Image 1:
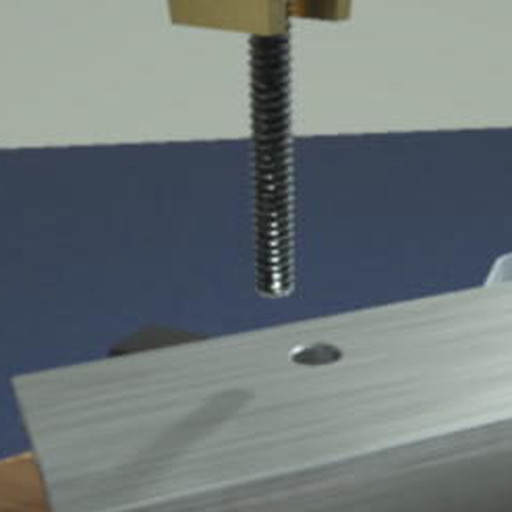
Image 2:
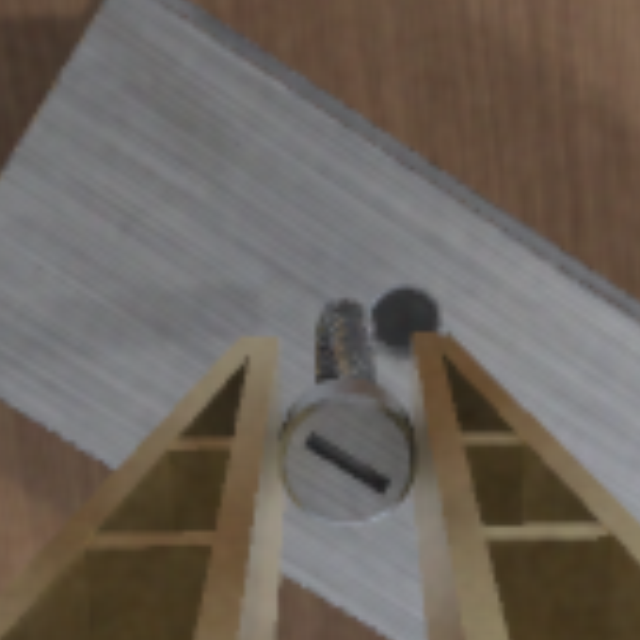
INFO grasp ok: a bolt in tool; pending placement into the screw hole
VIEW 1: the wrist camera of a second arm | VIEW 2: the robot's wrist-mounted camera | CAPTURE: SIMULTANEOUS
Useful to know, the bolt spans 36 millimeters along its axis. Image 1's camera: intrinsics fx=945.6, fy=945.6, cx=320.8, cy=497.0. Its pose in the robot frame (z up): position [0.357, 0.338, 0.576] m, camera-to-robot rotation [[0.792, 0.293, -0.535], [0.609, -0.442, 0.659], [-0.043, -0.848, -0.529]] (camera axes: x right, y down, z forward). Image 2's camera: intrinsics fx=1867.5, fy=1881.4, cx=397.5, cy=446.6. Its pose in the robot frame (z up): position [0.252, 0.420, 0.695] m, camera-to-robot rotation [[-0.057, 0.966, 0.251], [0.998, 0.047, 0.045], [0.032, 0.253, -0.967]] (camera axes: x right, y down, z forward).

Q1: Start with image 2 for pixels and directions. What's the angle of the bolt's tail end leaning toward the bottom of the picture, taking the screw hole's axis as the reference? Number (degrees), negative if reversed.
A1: +4
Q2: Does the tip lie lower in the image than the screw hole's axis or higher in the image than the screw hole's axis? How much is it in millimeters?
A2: 1.9 mm higher
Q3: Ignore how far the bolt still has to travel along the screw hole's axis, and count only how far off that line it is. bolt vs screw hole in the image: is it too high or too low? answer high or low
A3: high
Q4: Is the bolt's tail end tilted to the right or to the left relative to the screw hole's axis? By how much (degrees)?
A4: 0 degrees
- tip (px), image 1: [274, 290]
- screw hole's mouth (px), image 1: [316, 354]
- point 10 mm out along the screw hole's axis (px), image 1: [312, 280]
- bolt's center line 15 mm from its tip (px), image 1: [271, 165]
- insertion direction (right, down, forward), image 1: [0.04, 0.85, 0.53]
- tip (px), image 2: [345, 325]
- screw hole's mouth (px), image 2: [404, 324]
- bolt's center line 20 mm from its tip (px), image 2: [346, 392]
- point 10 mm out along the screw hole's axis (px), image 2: [408, 346]
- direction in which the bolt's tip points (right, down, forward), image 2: [-0.03, -0.32, 0.95]
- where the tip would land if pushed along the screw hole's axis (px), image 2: [344, 304]
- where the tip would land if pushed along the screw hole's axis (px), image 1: [279, 366]
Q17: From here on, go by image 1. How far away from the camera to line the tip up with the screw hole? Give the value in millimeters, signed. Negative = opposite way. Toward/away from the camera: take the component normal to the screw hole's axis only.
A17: +3.2
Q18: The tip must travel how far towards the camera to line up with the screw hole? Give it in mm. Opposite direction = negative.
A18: -3.2
